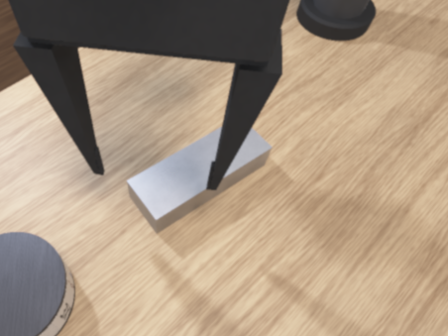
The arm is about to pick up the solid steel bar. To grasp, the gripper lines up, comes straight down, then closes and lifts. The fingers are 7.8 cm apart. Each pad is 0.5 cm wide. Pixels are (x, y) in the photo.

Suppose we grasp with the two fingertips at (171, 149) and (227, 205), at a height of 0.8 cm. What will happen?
It's held firmly, and lifts cleanly.
